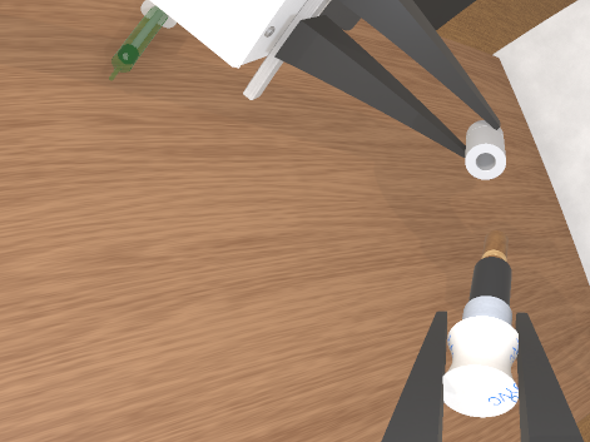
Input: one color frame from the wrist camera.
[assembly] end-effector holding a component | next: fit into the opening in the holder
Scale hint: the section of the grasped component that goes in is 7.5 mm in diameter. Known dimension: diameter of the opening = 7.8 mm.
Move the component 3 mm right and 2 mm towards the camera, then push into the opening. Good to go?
No. That move goes the wrong way. Swing the component's back end 5.3° right, pivoting on its leading end. Shift the component 3 mm left and 2 mm towards the camera. Then guide it straight in.
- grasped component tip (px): [496, 239]
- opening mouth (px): [485, 162]
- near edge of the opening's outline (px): [485, 153]
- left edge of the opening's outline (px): [475, 162]
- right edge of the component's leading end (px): [508, 239]
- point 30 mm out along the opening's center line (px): [487, 199]
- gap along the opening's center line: 53 mm
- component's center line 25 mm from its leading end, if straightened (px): [499, 289]
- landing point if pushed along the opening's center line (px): [492, 165]
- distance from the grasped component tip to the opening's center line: 3 mm
